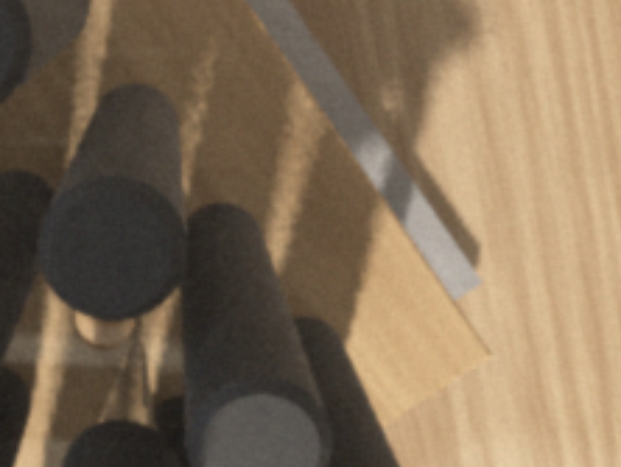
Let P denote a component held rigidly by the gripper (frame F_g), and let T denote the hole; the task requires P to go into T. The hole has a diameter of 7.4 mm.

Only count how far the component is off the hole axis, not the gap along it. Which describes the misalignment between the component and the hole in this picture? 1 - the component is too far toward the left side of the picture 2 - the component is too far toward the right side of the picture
2

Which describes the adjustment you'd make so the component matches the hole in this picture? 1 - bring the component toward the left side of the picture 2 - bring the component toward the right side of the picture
1
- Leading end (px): (138, 338)
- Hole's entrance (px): (104, 322)
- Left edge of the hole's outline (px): (74, 318)
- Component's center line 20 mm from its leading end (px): (129, 404)
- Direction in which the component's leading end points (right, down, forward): [0.05, -0.23, 0.97]
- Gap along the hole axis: 6 mm
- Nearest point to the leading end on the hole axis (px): (101, 338)
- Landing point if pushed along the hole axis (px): (139, 321)
